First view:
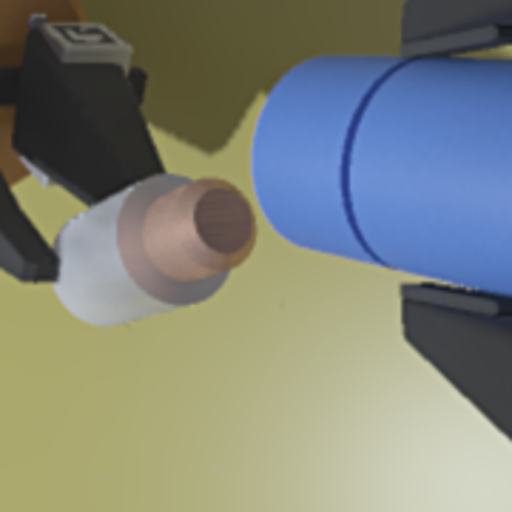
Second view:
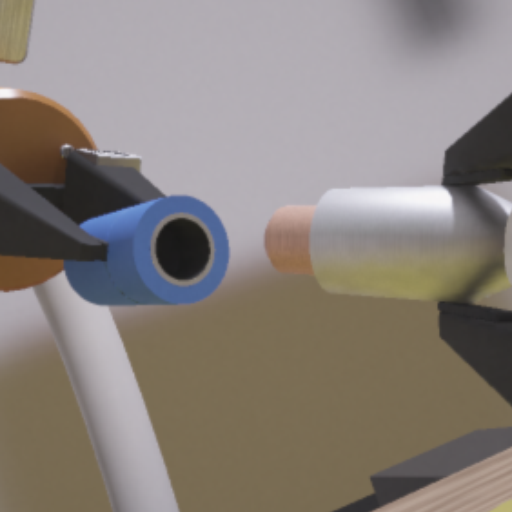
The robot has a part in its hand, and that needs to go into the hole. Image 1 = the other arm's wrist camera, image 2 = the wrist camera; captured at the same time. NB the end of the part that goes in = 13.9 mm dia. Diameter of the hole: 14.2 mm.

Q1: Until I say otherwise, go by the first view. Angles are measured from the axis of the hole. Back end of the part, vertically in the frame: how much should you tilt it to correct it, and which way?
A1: 19°, up
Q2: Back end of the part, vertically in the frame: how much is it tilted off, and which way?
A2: 19°, down
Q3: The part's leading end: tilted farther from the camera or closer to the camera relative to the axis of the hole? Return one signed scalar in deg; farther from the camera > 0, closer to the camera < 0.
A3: -10
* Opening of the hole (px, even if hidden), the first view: (327,153)
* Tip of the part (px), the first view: (223,220)
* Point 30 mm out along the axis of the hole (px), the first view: (186,135)
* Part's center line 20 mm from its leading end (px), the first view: (158,246)
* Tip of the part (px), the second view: (276,239)
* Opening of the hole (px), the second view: (183,249)
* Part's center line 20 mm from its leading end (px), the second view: (363,241)
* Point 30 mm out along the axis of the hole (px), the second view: (260,237)
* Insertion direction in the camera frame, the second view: [-0.54, 0.08, 0.84]
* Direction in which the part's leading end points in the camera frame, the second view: [-0.80, -0.03, 0.60]
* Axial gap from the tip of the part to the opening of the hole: 19.9 mm
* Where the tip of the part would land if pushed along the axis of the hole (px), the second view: (226,247)
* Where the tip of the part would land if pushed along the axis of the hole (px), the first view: (320,243)
